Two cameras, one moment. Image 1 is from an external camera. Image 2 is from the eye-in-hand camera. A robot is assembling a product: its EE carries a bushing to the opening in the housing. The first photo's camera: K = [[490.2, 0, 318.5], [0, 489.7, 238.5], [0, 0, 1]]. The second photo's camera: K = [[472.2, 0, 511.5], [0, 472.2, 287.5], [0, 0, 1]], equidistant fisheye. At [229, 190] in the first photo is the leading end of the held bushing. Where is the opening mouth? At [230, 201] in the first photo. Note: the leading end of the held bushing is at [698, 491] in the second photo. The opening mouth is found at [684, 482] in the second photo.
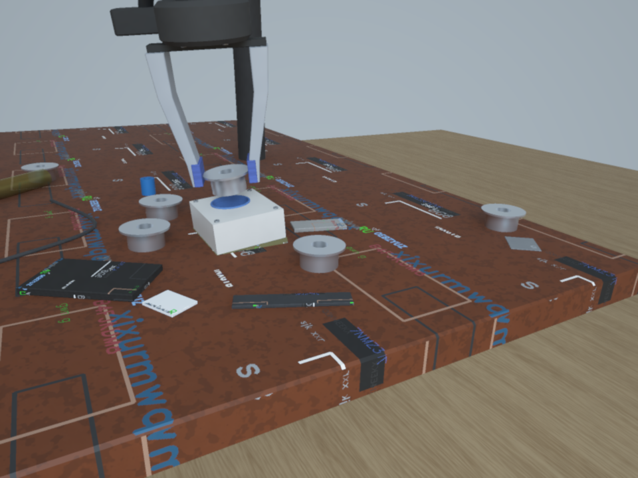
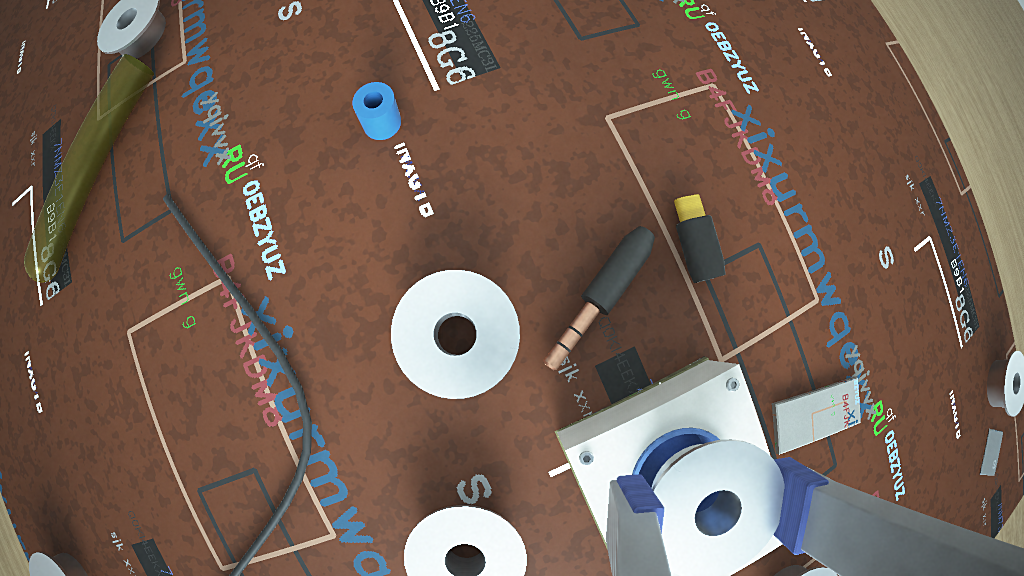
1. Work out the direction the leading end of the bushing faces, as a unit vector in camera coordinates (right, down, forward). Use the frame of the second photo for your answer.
[0.06, 0.06, 1.00]
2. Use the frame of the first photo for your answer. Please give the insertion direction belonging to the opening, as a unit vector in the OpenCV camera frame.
[0.05, 0.92, 0.40]
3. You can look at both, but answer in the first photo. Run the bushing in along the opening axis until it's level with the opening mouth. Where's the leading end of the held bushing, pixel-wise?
[231, 201]
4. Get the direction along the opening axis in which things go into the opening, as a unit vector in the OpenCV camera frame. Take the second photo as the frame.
[0.00, 0.09, 1.00]
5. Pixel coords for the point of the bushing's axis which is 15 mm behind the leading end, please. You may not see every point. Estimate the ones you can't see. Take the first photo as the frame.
[227, 175]
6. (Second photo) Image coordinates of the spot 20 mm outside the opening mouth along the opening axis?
[705, 500]
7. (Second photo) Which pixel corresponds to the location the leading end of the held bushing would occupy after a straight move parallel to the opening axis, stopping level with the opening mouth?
[686, 481]
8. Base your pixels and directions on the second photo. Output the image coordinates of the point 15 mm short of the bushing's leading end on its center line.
[713, 508]
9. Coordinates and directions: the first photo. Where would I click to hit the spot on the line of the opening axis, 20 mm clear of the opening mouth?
[227, 181]
